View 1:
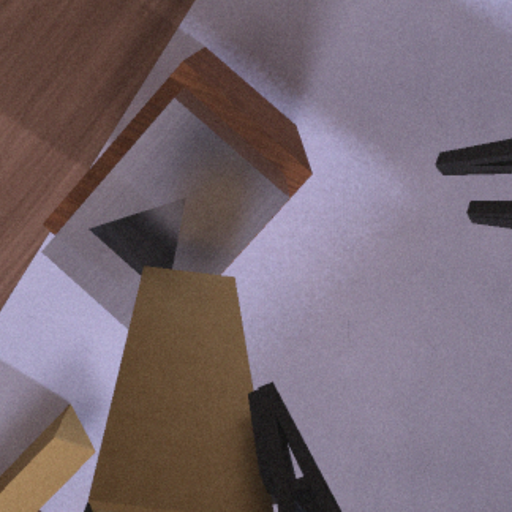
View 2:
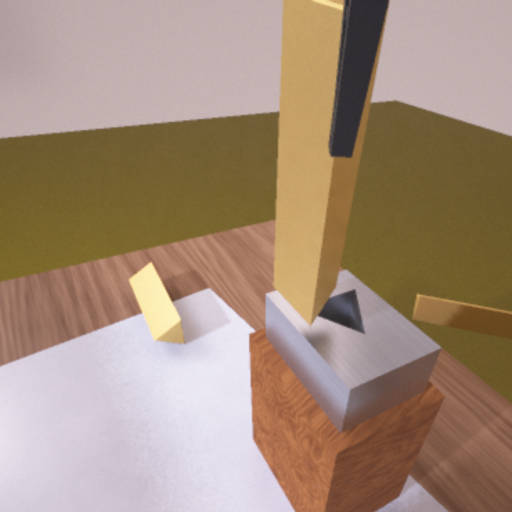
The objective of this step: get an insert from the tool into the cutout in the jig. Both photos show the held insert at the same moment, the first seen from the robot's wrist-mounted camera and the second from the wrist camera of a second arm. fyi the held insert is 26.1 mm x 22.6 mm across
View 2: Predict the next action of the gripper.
Swing the insert's rear end 6° away from the viewer, pivoting on its leading end. Turn it 26° anticlockwise, as seen from its rear end. Shift the insert 13.8 mm to the right and 10.8 mm away from the viewer. Then push it straight in.
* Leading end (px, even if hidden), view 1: [186, 296]
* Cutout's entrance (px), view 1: [146, 241]
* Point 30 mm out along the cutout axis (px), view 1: [126, 284]
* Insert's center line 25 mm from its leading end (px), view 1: [184, 337]
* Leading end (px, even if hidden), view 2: [306, 300]
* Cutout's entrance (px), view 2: [338, 309]
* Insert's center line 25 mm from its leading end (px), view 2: [312, 248]
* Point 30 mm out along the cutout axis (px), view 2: [348, 248]
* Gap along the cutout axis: 11.0 mm
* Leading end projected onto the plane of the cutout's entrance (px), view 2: [304, 321]
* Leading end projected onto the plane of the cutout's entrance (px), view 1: [190, 280]

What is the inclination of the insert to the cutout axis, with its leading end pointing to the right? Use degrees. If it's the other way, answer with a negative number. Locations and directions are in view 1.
-4

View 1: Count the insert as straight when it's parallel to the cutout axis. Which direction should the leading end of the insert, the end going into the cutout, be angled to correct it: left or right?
right

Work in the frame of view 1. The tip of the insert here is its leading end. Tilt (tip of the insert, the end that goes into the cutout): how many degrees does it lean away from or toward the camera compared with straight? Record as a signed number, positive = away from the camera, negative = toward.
5°

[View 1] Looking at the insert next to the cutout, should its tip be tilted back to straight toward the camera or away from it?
Its tip should be tilted back toward the camera.
